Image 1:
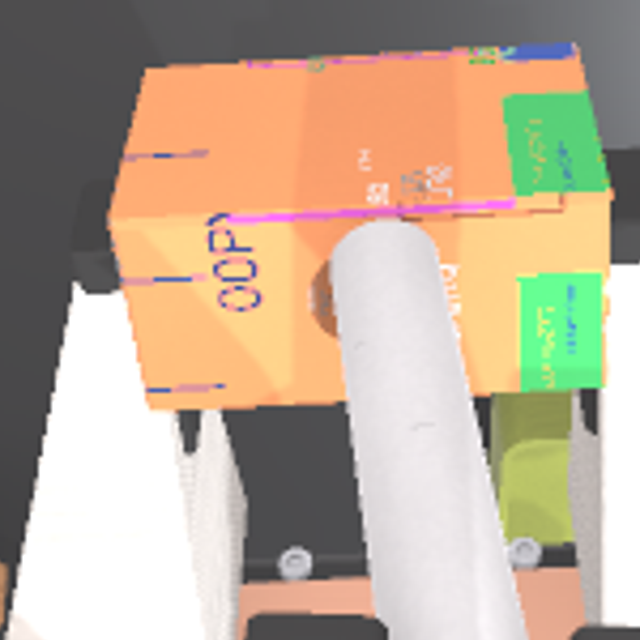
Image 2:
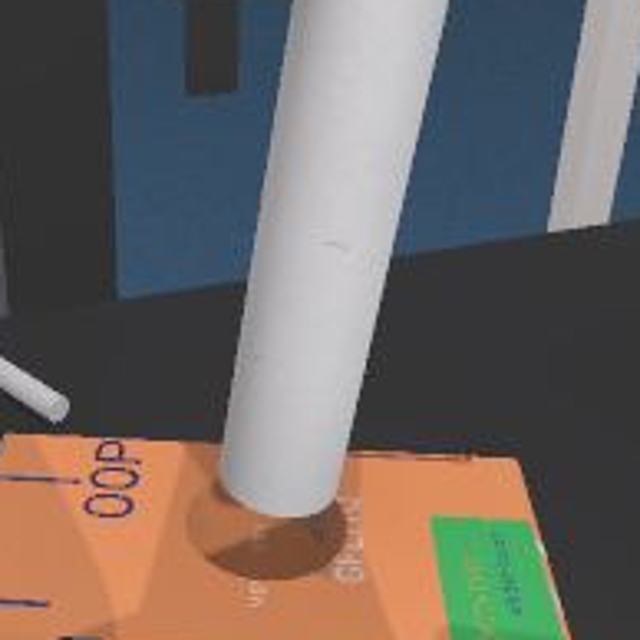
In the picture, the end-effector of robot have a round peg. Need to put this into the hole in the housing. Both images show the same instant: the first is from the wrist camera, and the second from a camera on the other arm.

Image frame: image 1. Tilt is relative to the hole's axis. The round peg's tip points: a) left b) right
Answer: a
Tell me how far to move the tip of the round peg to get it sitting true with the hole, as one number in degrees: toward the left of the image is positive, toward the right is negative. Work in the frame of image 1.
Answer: -6°
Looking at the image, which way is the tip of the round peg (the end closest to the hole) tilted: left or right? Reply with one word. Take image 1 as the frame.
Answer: left
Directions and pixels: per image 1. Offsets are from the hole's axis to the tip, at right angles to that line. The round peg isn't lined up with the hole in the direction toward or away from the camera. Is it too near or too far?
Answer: Too near
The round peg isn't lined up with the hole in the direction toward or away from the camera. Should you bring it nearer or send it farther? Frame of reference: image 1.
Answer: Farther
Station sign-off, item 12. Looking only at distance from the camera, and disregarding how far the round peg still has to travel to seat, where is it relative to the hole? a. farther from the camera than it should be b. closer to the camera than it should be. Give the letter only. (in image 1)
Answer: b
